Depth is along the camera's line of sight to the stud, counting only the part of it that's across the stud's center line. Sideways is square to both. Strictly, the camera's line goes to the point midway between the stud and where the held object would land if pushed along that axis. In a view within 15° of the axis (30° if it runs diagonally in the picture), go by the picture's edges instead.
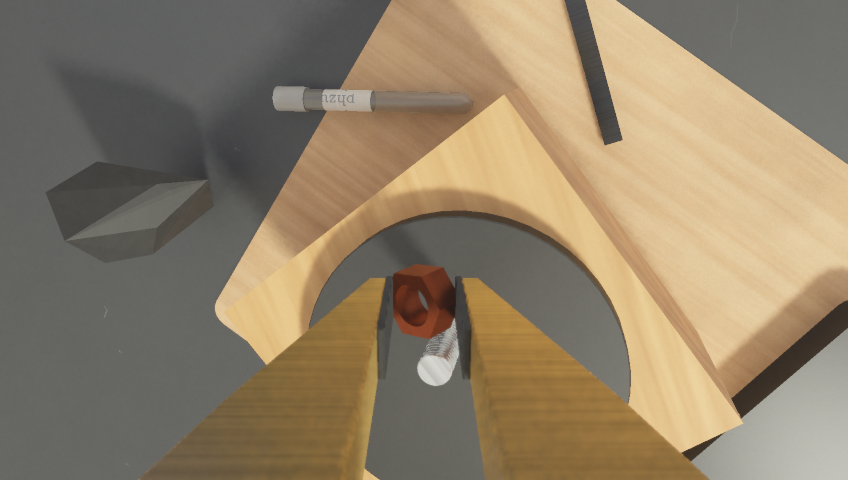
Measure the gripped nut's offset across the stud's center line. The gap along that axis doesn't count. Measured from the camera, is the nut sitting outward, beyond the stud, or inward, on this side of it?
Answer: Inward
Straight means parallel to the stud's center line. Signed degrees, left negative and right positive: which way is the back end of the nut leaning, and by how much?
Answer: -25.3°
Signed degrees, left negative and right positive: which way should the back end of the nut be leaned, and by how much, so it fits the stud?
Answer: +25.3°
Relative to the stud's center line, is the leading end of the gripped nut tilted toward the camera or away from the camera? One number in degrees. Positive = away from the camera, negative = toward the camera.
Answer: -14.4
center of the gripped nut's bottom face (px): [433, 295]
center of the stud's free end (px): [433, 370]
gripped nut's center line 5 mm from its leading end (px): [420, 301]
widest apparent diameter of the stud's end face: 35 px
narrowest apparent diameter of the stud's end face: 30 px
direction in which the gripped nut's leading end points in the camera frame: [0.66, -0.24, 0.71]
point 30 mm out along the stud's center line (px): [407, 433]
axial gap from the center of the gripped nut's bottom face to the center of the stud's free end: 0.0044 m
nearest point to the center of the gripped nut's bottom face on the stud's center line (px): [430, 378]
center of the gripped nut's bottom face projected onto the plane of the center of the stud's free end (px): [437, 289]
